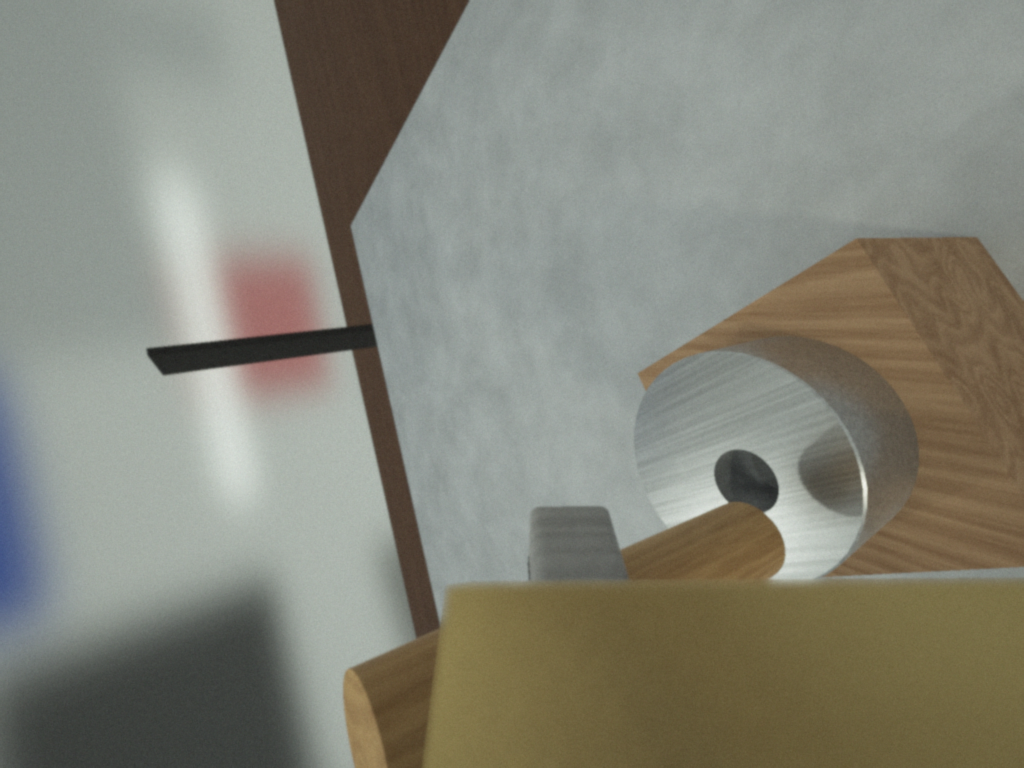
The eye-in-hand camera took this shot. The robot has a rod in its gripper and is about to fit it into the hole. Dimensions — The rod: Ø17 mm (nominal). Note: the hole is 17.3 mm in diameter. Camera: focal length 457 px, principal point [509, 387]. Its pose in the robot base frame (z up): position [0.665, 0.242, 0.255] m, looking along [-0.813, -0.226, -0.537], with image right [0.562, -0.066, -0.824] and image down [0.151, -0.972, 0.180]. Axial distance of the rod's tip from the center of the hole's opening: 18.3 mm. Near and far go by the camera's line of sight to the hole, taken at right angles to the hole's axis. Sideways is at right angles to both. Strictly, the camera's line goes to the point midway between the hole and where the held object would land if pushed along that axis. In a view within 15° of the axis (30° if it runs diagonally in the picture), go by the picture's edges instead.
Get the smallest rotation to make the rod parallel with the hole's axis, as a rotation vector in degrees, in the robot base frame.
[6, -2, 0]
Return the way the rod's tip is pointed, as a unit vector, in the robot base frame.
[-0.03, -0.10, -0.99]
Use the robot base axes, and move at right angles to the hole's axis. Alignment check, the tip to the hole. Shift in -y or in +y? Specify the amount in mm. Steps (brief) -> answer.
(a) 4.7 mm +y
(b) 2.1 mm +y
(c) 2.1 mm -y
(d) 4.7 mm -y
Move down in the image ≈ -10.9 mm, along [0.73, -0.68, 0.00]
Move away from the camera ≈ 3.7 mm, along [-0.68, -0.73, 0.00]
y: -10.9 × -0.68 + 3.7 × -0.73 = 4.7 mm
Answer: a
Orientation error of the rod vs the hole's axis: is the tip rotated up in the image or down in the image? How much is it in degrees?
3 deg down
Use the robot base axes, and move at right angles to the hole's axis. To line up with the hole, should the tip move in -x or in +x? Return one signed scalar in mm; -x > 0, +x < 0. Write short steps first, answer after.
Move down in the image ≈ -10.9 mm, along [0.73, -0.68, 0.00]
Move away from the camera ≈ 3.7 mm, along [-0.68, -0.73, 0.00]
x: -10.9 × 0.73 + 3.7 × -0.68 = -10.5 mm
Answer: 10.5
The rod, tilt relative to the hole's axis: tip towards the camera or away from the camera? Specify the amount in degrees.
5 deg away
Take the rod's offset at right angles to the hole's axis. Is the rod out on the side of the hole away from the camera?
No
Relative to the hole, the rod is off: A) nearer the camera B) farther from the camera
A
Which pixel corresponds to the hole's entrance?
[744, 481]
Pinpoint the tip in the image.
[744, 540]
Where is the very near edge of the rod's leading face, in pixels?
[775, 524]
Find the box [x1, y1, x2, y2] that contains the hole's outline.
[714, 449, 778, 514]
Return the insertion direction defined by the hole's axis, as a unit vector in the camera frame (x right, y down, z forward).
[0.82, -0.18, 0.54]
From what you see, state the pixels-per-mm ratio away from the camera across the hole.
3.2
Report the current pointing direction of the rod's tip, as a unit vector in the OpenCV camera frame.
[0.81, -0.09, 0.58]
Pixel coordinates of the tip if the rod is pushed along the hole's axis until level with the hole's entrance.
[785, 513]
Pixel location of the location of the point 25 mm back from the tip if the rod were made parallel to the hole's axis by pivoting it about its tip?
[674, 586]
